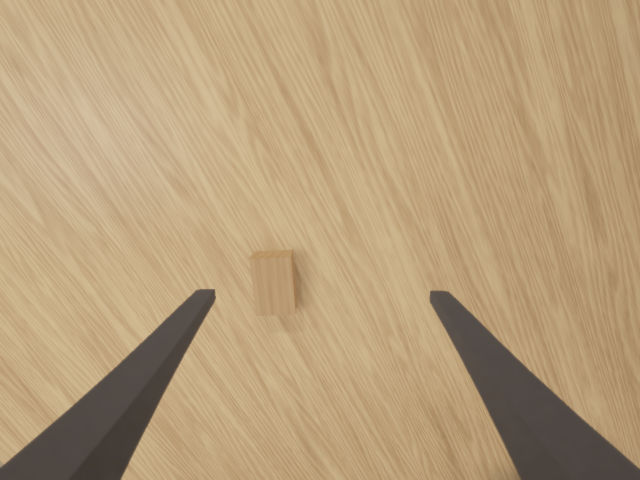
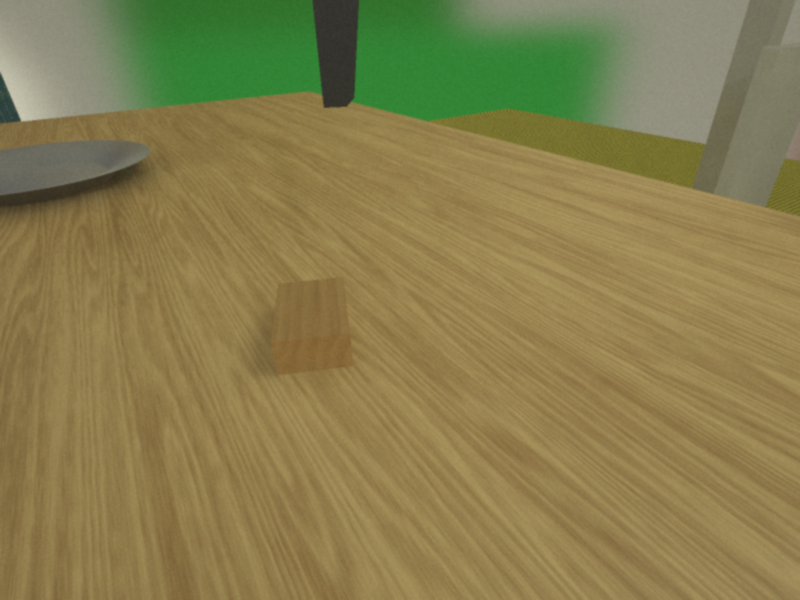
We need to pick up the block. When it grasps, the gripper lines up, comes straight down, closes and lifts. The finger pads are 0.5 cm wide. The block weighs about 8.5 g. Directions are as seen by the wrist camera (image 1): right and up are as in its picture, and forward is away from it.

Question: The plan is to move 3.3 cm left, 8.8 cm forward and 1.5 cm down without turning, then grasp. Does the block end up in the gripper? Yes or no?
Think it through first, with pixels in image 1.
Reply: Open fingertips: (203, 296) and (339, 297)
Their height above the table: 0.7 cm
Way in: clear.
The fingers overlap it by 0.7 cm from their tips.
Width at the pads: 2.5 cm
Once gripped, the pads press on it head-on.
Weight: about 8.5 g
Center of mass: (274, 282), 1.0 cm horizontally from the middle of where it's gripped
The pads can hold that.
Answer: Yes

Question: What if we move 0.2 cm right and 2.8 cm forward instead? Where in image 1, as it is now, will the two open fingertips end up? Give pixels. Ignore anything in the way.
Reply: (236, 285) and (417, 286)

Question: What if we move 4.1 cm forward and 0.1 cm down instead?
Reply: (237, 283) and (406, 284)
